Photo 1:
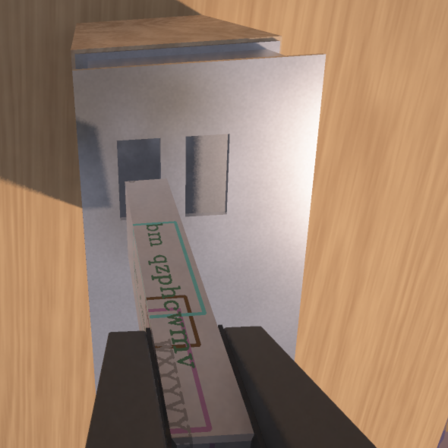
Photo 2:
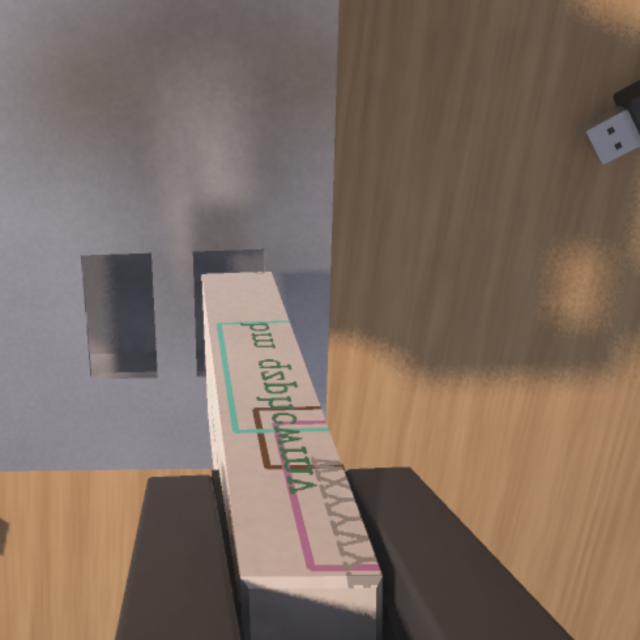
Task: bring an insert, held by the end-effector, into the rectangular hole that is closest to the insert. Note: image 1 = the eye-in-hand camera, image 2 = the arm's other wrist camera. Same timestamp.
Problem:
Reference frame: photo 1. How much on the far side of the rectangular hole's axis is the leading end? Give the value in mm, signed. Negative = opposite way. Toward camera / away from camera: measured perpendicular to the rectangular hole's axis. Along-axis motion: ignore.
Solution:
3

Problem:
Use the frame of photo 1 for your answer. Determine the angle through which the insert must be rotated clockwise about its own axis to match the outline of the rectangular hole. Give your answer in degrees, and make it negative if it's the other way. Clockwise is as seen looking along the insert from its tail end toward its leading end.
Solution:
1

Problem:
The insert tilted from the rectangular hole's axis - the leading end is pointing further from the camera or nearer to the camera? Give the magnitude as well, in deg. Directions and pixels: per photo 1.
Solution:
Nearer, 7 degrees

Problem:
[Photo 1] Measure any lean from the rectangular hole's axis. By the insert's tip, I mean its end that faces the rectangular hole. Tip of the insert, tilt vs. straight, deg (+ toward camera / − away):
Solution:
7°
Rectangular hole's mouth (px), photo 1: [139, 180]
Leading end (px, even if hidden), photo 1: [146, 217]
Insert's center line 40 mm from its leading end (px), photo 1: [181, 371]
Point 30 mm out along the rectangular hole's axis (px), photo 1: [157, 243]
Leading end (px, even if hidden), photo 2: [238, 342]
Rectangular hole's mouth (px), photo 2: [229, 315]
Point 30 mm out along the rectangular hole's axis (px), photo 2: [253, 447]
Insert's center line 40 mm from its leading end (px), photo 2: [279, 543]
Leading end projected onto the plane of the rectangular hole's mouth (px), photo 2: [229, 294]
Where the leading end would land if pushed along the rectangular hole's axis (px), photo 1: [139, 193]
